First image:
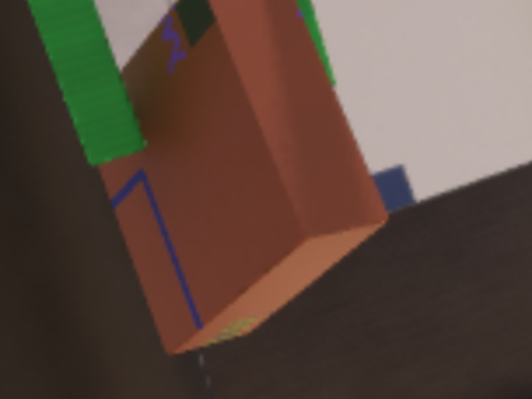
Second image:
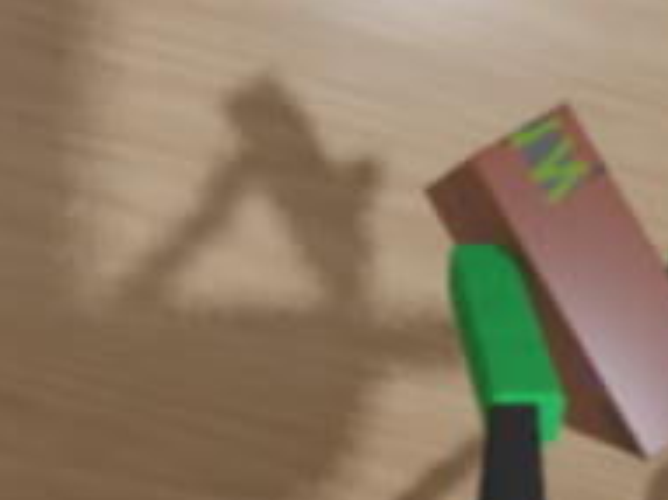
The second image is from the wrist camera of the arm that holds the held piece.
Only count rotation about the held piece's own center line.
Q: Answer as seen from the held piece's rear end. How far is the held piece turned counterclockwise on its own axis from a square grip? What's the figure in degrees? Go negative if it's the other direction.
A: 29
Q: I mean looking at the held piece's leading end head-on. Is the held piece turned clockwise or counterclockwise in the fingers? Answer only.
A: clockwise
